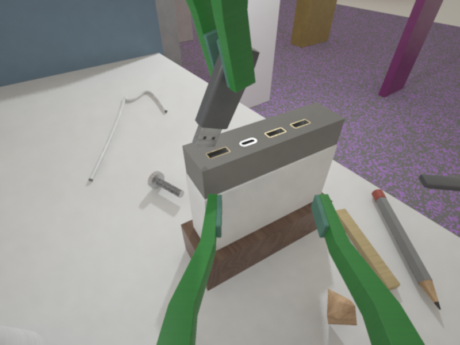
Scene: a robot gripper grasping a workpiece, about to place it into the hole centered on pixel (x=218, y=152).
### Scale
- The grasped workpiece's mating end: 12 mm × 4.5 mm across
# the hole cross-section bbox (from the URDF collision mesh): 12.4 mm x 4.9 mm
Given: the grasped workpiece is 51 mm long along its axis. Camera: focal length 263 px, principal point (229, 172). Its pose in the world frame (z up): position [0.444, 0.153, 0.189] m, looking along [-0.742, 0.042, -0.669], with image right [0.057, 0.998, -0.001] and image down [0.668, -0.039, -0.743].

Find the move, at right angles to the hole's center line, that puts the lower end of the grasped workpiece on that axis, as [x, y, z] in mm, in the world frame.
[-3.4, 7.6, 0.0]
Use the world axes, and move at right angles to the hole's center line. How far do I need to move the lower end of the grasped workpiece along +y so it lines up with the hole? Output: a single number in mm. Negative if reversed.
7.6
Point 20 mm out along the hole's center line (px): (216, 121)
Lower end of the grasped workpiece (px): (203, 144)
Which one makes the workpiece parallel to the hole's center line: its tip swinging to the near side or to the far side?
Far side
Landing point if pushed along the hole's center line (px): (204, 157)
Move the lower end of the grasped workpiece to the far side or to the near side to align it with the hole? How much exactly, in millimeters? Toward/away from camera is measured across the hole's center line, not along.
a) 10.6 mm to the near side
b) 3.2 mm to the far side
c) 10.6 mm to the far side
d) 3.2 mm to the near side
b
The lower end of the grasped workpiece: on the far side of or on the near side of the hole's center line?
Near side
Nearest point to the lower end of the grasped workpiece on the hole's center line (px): (217, 140)
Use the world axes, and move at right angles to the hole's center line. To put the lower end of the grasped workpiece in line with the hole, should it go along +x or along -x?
-x
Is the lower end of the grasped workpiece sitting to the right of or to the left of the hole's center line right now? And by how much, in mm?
Left, 7.7 mm
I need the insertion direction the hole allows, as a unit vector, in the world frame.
[0.00, 0.00, -1.00]
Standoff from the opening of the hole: 8.3 mm
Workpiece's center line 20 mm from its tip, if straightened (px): (200, 110)
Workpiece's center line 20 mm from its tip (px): (217, 110)
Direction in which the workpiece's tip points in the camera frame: [-0.39, 0.77, 0.51]
